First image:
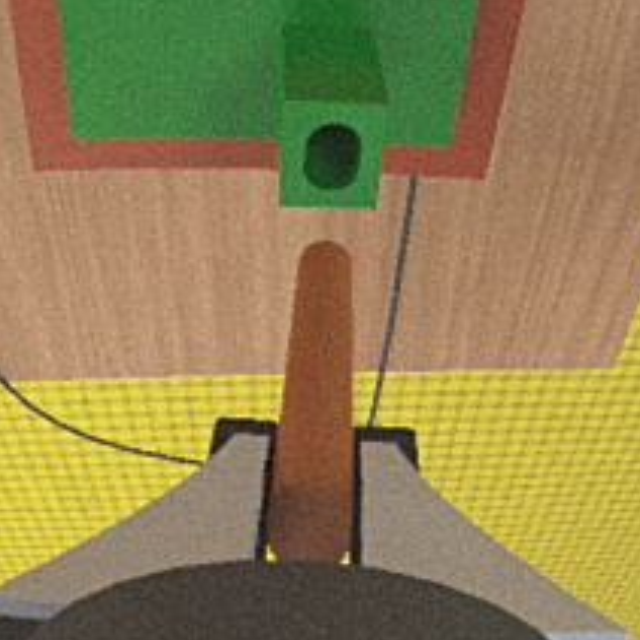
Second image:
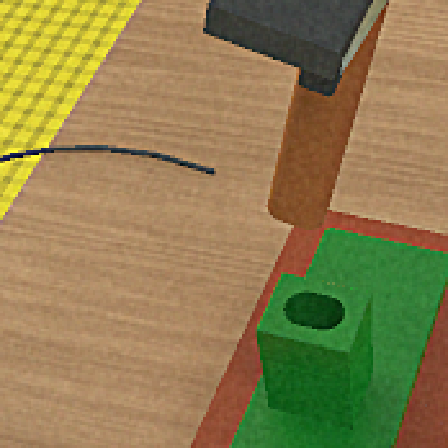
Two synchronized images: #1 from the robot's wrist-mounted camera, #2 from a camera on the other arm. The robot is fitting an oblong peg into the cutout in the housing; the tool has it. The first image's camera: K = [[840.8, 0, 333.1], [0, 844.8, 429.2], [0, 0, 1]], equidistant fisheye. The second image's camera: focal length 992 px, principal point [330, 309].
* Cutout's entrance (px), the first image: [332, 158]
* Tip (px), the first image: [324, 278]
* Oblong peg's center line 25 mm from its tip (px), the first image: [320, 345]
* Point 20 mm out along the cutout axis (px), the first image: [338, 209]
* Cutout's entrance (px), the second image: [314, 310]
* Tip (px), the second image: [296, 211]
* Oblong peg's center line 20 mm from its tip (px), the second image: [310, 156]
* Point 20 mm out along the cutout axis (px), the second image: [310, 266]
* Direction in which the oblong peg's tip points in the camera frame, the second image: [-0.21, 0.62, 0.76]
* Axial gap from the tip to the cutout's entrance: 37 mm
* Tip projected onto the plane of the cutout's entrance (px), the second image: [304, 298]
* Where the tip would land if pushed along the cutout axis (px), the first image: [315, 172]
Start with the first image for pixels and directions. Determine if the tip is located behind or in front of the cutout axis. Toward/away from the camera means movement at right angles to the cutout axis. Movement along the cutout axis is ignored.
Behind
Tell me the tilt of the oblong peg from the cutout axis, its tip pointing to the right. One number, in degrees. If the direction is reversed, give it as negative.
3
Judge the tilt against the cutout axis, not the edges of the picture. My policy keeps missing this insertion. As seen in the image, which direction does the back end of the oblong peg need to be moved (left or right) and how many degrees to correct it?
Right, 3 degrees
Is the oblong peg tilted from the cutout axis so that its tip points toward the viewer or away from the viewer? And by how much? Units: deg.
14° away
